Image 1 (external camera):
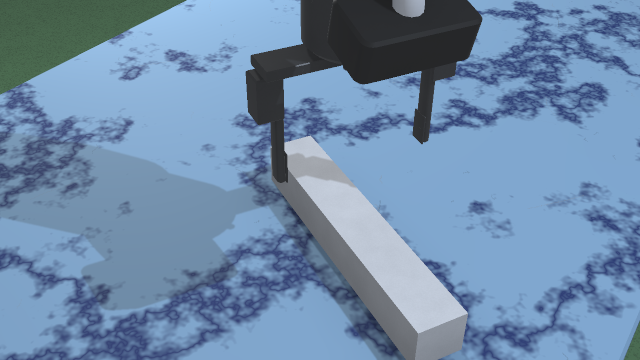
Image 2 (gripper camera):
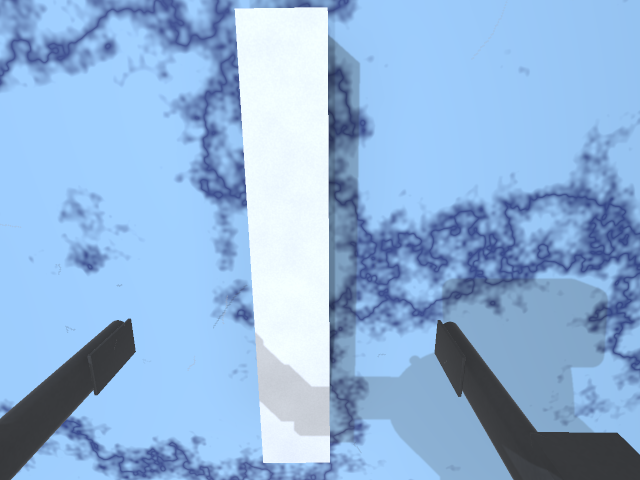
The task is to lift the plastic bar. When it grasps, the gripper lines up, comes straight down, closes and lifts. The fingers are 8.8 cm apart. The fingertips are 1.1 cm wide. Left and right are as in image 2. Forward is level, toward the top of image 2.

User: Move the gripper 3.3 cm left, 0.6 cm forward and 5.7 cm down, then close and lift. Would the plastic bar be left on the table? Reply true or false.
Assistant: true

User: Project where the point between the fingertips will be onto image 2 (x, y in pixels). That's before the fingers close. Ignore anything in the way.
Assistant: (220, 257)

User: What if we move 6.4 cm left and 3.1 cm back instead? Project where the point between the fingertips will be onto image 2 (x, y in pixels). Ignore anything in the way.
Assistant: (83, 424)
